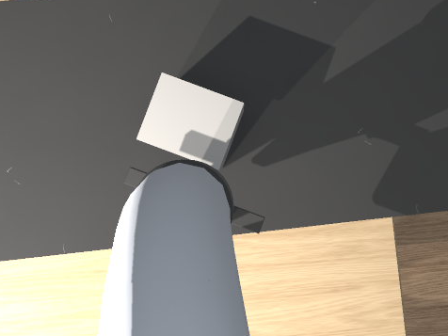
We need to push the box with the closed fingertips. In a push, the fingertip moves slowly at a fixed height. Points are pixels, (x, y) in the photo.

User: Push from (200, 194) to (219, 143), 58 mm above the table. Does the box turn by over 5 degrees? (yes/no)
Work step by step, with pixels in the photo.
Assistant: In the photo, it goes mostly up.
The center of mass is at (194, 123).
The push's line passes right of the center of mass.
Pushing up, right of the center of mass, turns it counterclockwise.
Answer: yes
